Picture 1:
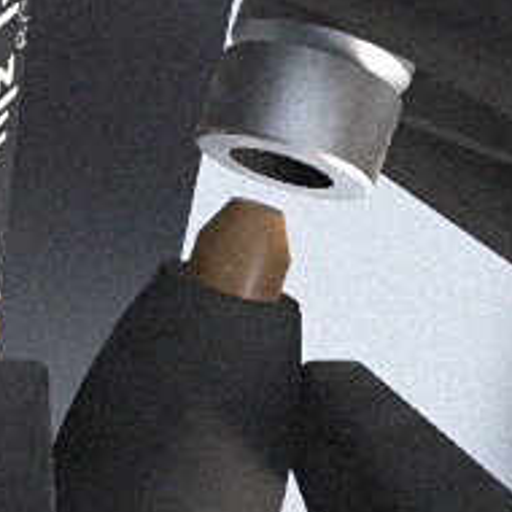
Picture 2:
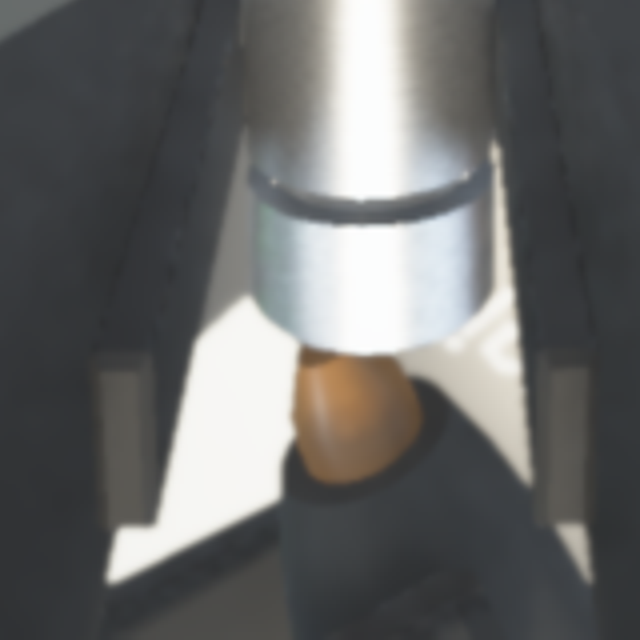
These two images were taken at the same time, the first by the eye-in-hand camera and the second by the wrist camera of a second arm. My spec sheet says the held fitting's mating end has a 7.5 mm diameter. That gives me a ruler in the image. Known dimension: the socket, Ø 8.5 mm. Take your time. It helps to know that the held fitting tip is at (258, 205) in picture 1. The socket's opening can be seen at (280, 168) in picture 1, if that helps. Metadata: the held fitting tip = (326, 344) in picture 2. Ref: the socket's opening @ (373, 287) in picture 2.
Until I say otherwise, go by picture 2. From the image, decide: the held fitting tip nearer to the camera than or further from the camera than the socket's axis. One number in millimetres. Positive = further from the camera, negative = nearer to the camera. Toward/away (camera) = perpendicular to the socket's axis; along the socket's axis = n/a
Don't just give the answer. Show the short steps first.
Picture 2: tip at (326, 344), socket at (373, 287)
Picture 1: tip at (258, 205), socket at (280, 168)
Let g be the gap along the axis, d the offset away from picture 2's camera, and s the offset to the right in picture 2
s ≈ -2.9 mm
In picture 2 it looks 3.1 mm out along the axis: 0.87 g - 0.49 d - 0.01 s = 3.1
In picture 1 it looks -0.7 mm across the axis (right is positive): -1.0 d - 0.01 s = -0.7
Solving: g = 3.9 mm, d = 0.7 mm
Answer: 0.7

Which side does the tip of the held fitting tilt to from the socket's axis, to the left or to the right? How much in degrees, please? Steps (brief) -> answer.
Tip at (326, 344)
10 mm back along its center line: (384, 486)
If it were straight, that would be at (329, 497)
The difference has a component of 55.4 px to the right
At about 16.52 px/mm, that's 55.4 / 16.52 = 3.4 mm
Its back end leans asin(3.4 / 10) = 20° that way, so its tip points to the left
Answer: Left, 20 deg
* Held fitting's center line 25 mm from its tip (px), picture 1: (158, 499)
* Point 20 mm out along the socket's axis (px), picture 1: (198, 410)
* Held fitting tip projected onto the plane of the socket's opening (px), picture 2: (324, 282)
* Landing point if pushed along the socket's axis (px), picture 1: (274, 156)

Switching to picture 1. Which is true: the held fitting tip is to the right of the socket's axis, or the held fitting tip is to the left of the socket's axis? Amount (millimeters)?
Left, 0.7 mm

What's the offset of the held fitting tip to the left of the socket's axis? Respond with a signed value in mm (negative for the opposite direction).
0.7

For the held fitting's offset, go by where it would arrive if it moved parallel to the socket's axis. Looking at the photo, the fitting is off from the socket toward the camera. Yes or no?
Yes

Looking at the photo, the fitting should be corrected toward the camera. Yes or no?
No
